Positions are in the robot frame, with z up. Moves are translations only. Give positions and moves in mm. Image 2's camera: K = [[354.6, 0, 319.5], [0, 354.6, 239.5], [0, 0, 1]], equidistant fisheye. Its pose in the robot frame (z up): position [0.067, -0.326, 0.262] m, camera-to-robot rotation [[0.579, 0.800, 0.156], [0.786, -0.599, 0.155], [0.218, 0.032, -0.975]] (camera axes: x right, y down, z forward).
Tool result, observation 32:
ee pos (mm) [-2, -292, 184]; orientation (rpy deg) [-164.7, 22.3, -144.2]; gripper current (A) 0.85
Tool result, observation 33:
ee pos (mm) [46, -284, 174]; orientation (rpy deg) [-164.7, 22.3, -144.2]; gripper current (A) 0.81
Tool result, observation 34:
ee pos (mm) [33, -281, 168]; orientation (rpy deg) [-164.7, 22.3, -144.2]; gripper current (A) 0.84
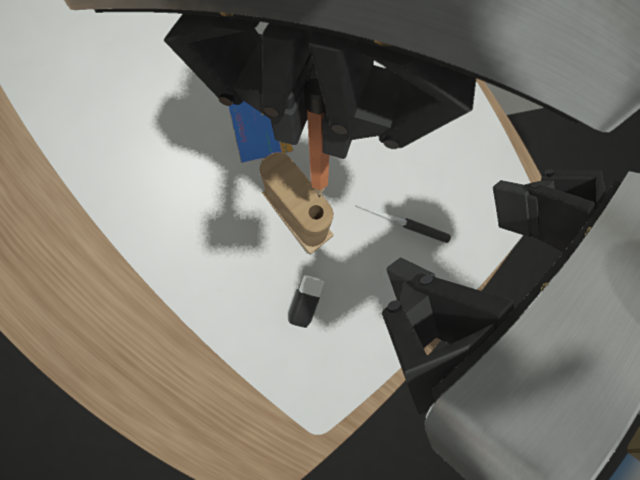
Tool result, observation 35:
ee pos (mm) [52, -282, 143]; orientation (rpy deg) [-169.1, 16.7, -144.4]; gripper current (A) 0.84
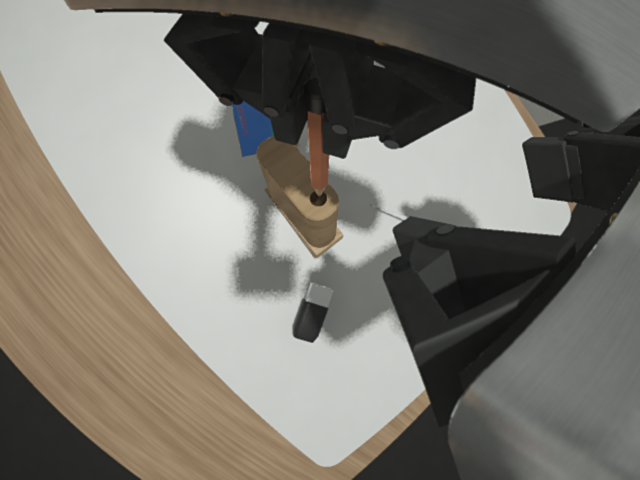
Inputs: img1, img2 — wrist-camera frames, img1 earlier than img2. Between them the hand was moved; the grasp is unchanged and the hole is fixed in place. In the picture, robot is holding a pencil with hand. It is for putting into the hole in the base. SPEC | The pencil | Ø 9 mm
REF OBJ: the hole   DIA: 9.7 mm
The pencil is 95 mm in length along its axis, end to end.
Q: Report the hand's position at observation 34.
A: [33, -281, 168]
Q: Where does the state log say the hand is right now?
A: [52, -282, 143]
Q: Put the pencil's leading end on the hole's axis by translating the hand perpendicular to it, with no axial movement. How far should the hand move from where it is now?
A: [0, -1, 0]
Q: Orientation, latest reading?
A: [-169.1, 16.7, -144.4]
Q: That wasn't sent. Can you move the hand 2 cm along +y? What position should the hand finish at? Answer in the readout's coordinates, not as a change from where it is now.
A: [52, -262, 143]
